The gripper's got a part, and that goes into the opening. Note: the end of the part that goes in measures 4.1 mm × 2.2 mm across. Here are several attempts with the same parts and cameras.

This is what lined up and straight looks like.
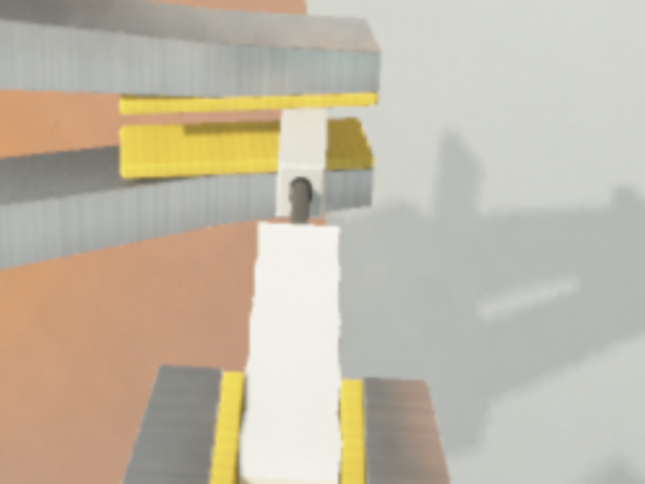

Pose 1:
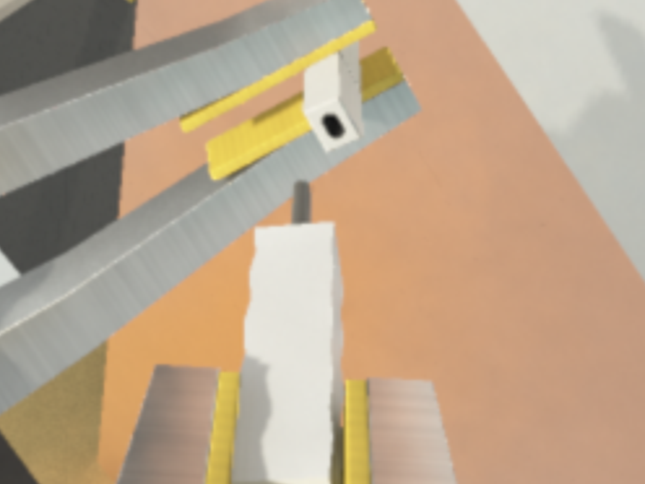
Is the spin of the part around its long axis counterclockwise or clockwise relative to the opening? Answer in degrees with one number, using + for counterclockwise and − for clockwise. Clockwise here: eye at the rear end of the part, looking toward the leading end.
-20

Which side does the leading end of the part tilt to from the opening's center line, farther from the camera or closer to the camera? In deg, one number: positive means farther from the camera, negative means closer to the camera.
0
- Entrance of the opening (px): (333, 125)

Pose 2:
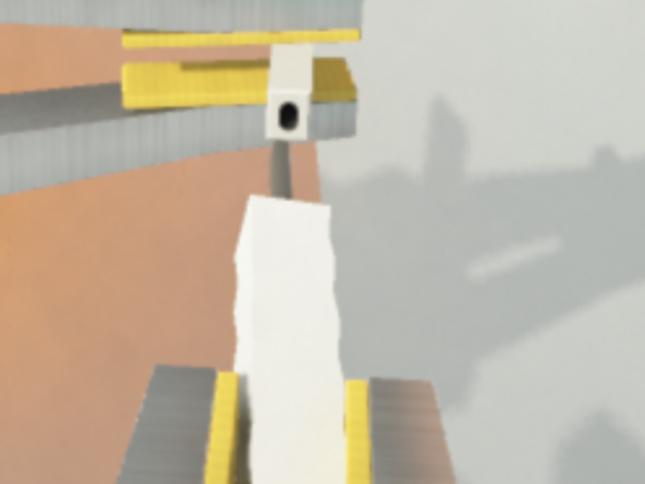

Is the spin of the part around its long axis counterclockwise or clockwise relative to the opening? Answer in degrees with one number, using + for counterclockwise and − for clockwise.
-10

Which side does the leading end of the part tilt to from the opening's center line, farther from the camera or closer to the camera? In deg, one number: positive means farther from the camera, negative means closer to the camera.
-9
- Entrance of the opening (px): (288, 116)

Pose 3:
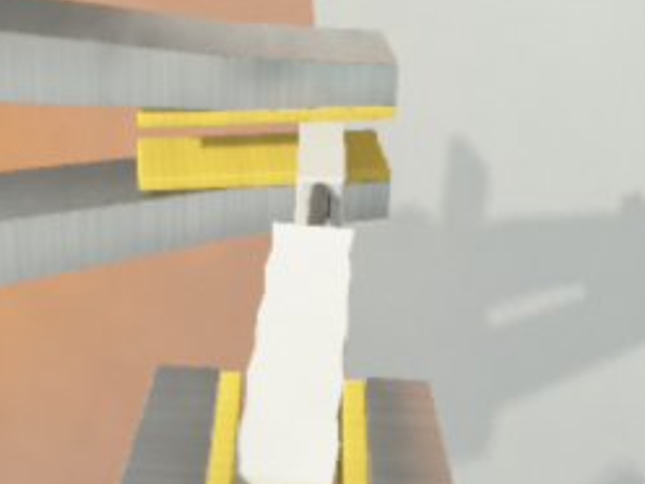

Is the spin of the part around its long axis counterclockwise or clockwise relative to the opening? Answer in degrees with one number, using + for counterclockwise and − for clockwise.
0

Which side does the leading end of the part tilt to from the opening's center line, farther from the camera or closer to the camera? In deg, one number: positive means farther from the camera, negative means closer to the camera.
0
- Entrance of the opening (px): (319, 206)

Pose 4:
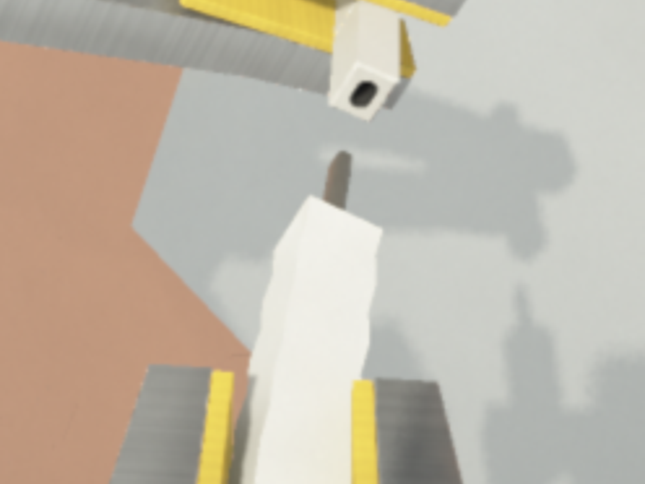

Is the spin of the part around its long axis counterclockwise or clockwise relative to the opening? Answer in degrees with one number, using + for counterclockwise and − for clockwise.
1

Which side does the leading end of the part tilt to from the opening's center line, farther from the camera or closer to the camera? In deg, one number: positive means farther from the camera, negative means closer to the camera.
2
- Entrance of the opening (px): (363, 94)

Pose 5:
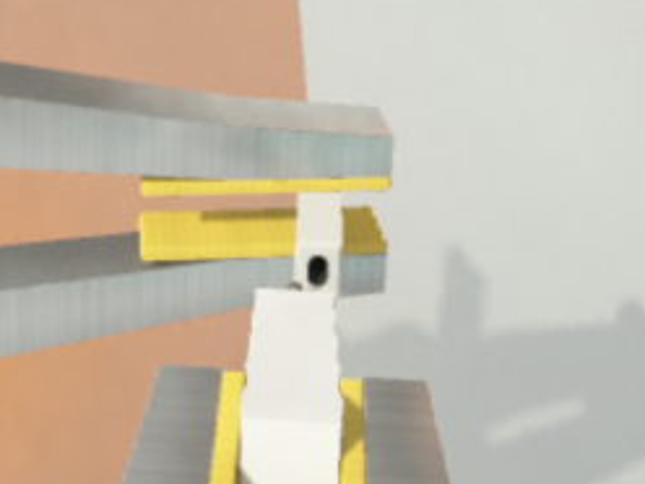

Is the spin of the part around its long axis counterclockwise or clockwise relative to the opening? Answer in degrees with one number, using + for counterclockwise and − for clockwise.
0

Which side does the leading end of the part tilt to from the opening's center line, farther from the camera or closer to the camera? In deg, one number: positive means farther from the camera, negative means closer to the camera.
14
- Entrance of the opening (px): (317, 271)

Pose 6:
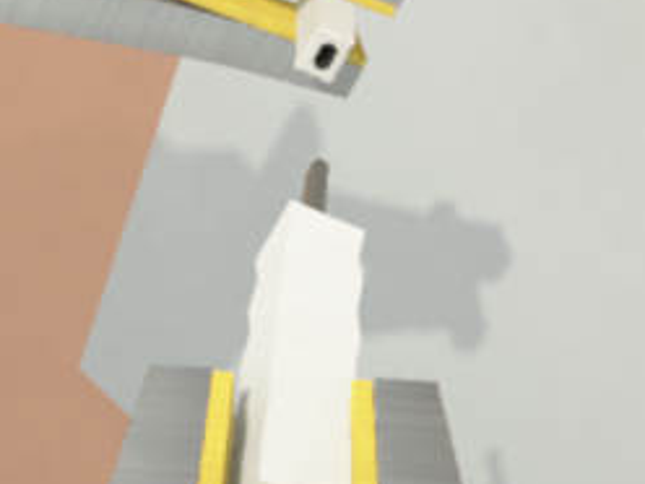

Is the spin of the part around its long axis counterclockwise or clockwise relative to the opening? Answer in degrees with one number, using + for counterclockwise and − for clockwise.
2

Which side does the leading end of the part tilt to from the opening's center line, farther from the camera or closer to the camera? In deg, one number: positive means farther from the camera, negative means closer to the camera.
-6
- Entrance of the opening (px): (325, 56)

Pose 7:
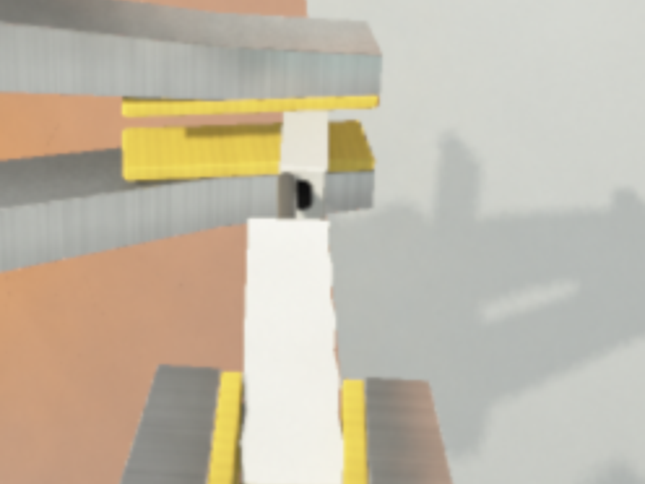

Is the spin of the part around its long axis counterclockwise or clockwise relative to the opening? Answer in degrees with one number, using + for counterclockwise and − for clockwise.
0

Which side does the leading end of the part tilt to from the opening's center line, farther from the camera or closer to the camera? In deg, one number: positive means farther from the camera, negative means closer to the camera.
-2
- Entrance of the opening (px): (302, 194)
